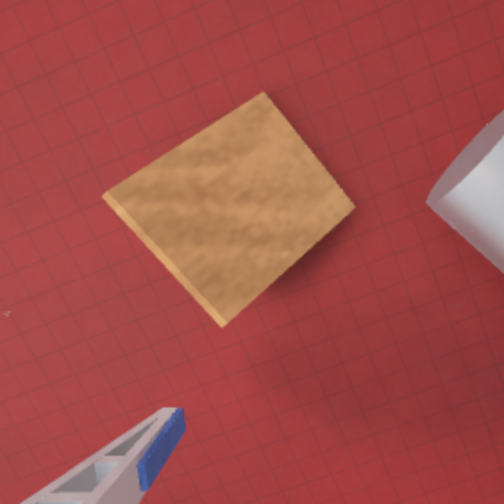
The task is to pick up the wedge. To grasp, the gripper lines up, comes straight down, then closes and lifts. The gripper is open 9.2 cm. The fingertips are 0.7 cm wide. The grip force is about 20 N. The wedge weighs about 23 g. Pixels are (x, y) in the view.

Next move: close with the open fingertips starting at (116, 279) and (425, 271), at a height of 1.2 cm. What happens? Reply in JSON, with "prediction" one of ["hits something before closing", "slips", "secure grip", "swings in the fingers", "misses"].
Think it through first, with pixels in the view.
Way in: clear.
The fingers overlap it by 2.4 cm from their tips.
They meet a corner or a slope.
That's too steep for friction to hold.
Answer: {"prediction": "slips"}
